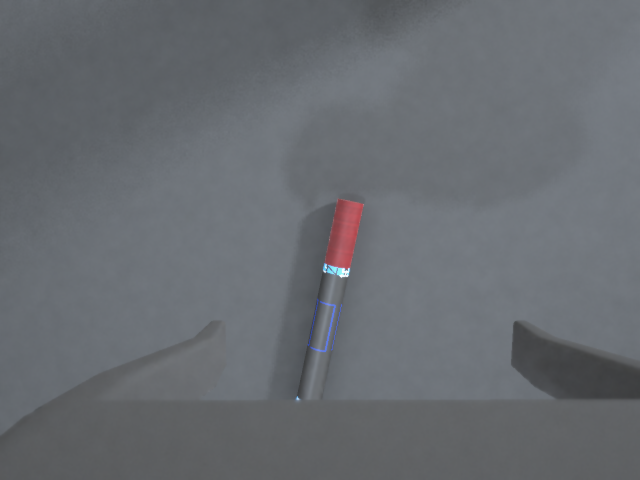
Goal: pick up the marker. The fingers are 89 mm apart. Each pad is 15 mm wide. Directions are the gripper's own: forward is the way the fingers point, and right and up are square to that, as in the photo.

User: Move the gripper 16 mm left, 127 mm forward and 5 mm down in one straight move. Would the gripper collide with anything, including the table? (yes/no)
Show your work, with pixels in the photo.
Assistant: Path of the gripper's tip: [369, 344] to [316, 276]
Height above the table: 156 mm to 29 mm
Nothing is in the way.
Answer: no
